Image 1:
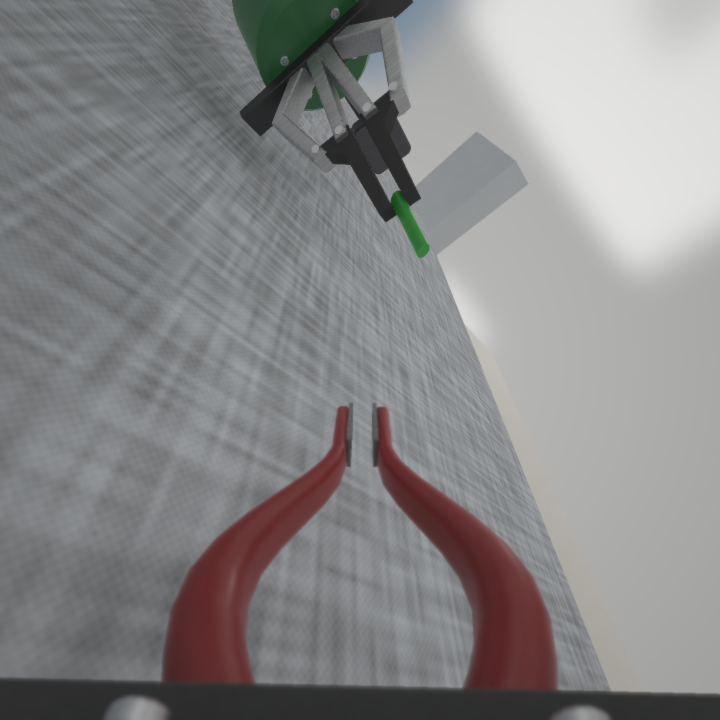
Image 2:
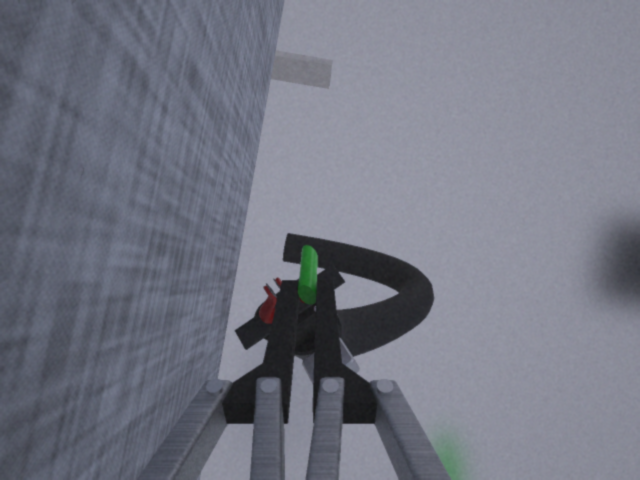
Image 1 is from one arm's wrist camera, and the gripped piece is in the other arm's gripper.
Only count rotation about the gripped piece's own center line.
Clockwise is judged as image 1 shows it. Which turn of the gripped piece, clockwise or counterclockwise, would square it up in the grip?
counterclockwise

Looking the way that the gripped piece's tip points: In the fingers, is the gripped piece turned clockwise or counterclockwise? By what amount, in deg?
29.9° counterclockwise

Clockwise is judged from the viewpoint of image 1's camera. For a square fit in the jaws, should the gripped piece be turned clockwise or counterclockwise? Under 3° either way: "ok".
counterclockwise

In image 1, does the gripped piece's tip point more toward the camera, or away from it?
toward

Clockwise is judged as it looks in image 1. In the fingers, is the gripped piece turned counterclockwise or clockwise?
clockwise
